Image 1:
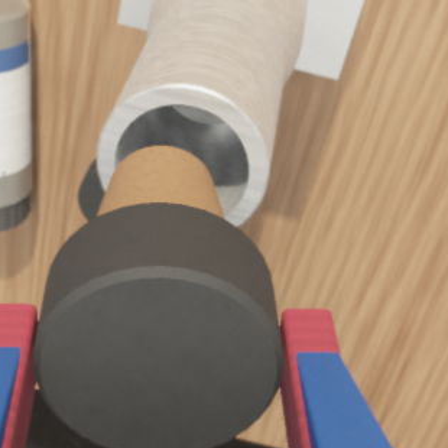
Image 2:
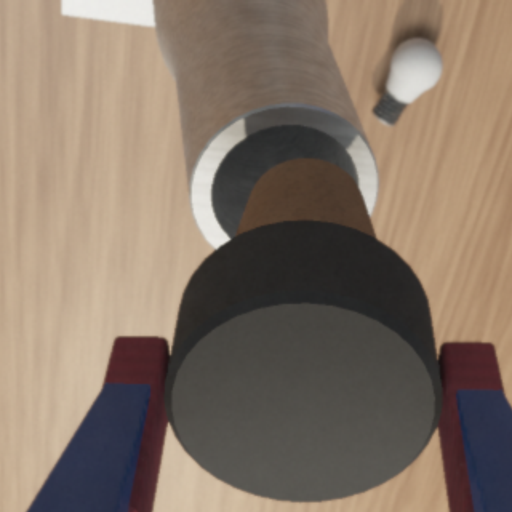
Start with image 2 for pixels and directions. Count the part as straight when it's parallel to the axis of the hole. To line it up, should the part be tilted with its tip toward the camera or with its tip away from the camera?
Tilt it 3.5° with its tip toward the camera.
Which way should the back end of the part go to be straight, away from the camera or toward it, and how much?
Away from the camera, 3.5 degrees.
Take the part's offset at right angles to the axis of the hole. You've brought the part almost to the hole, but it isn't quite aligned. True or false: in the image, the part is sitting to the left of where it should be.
False
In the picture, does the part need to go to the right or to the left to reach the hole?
It needs to go to the left.
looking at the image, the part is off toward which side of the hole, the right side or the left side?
the right side
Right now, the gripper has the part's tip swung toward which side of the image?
Right
